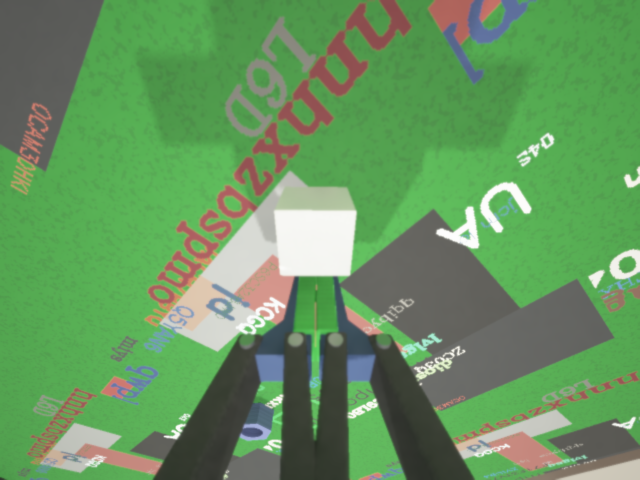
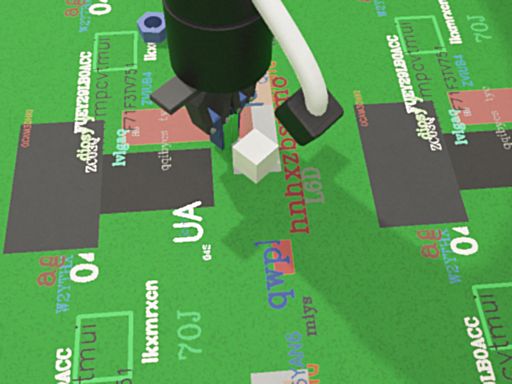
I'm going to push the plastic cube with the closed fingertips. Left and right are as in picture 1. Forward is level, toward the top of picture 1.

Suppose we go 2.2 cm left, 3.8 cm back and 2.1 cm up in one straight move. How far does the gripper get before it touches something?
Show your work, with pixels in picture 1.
Path of the gripper's tip: (316, 285) to (270, 375)
Height above the table: 0.6 cm to 2.6 cm
Nothing is in the way.
Answer: All the way
